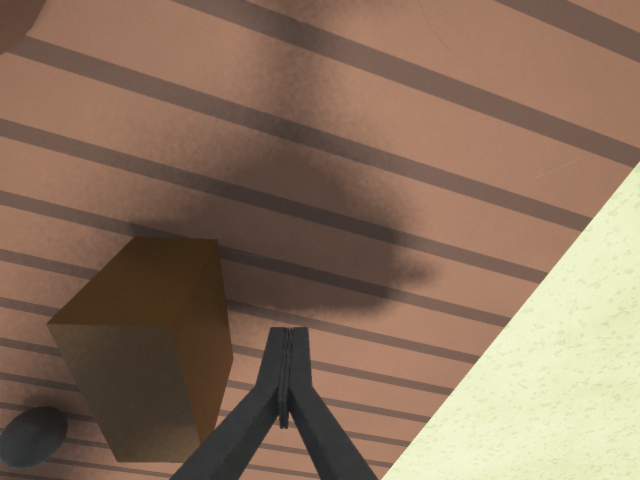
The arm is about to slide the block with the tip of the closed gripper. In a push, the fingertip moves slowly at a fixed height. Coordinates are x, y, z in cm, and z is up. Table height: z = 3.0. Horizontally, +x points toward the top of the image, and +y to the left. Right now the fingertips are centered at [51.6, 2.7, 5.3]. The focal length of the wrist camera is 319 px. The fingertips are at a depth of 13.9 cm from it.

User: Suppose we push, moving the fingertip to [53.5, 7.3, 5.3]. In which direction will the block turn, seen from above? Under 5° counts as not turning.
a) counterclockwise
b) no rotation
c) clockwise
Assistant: a

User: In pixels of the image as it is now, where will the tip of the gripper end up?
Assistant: [174, 308]

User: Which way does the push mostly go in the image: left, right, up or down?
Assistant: left

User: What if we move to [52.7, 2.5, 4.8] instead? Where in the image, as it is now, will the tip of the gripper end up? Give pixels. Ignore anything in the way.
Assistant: [294, 313]

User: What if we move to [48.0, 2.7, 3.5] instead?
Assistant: [295, 362]
